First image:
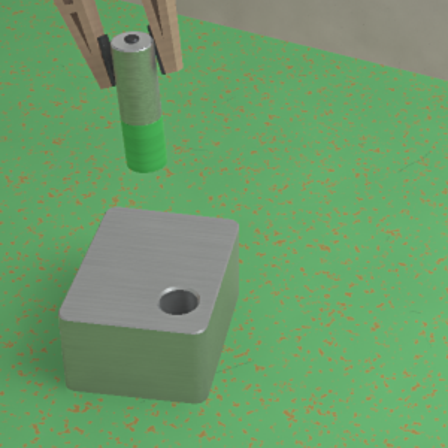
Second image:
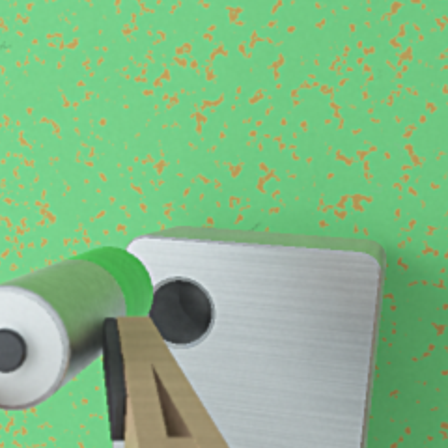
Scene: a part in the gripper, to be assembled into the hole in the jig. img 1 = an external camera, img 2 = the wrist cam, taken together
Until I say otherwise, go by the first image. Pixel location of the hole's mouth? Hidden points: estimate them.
[178, 300]

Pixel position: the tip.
[147, 162]

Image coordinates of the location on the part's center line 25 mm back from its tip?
[139, 103]

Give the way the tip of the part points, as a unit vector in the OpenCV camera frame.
[-0.05, 0.83, 0.56]

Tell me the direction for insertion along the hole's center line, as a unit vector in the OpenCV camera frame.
[-0.11, 0.82, 0.56]

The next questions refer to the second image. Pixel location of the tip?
[109, 291]

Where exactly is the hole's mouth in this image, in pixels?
[178, 313]

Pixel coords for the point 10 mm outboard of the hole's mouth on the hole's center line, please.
[168, 319]

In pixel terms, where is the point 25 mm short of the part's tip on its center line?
[67, 315]

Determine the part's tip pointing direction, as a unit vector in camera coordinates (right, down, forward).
[0.30, -0.16, 0.94]

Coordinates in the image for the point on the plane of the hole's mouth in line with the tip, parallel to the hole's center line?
[206, 250]

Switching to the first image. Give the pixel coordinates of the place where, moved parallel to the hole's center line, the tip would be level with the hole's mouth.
[155, 324]

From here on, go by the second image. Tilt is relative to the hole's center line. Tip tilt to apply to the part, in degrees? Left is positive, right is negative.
-3.6°

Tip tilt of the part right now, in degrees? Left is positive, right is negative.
+3.6°

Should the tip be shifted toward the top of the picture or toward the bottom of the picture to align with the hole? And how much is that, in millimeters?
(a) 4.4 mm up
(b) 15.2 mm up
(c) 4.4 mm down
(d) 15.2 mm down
d

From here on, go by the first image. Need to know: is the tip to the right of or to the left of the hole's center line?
Left

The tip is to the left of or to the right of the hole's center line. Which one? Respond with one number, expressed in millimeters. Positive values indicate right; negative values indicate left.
-9.5
